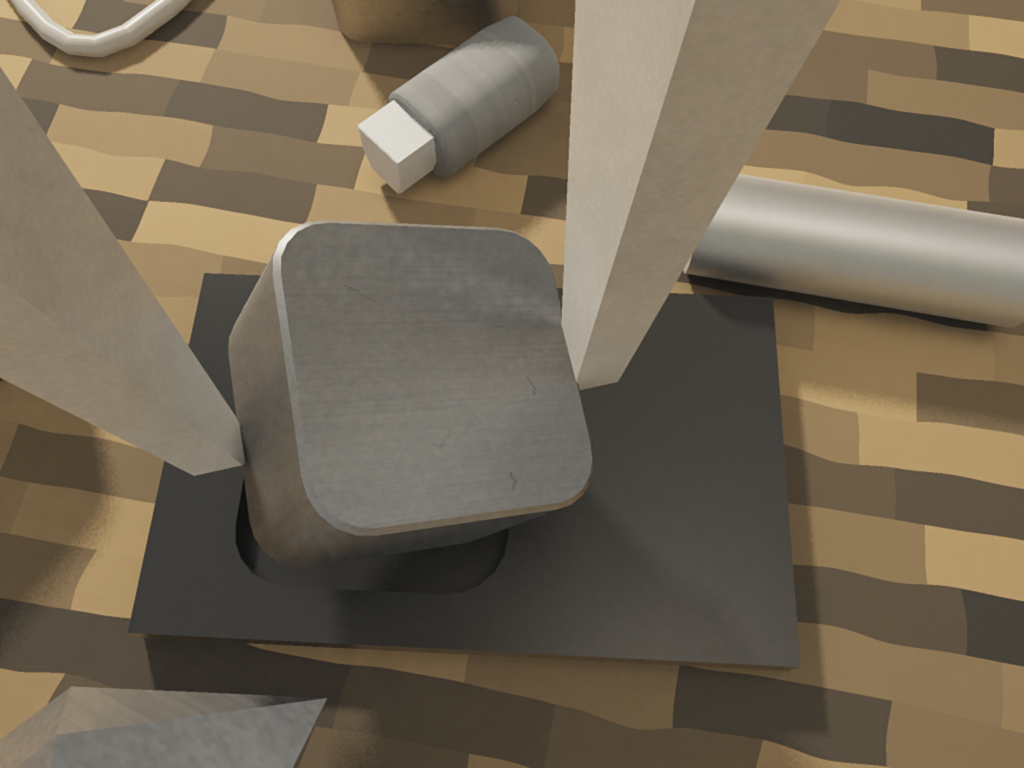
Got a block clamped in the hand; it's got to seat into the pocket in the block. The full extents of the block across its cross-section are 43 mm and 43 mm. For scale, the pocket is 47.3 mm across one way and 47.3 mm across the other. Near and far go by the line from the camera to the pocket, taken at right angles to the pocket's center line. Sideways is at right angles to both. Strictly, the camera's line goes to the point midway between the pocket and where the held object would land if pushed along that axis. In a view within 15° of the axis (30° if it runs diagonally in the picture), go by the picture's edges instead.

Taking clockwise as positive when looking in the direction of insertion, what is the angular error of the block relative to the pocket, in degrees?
-16°
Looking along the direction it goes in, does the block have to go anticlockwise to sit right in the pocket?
No
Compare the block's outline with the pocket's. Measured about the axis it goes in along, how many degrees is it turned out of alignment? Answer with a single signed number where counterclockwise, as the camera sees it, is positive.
+16 degrees
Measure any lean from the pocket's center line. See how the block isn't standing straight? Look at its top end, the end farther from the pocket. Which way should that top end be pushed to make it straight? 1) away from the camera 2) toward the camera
1
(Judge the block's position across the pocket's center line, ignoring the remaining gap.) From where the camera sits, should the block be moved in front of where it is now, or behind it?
in front
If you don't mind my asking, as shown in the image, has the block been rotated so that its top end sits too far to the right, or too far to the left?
Its top end sits 24° too far to the right.
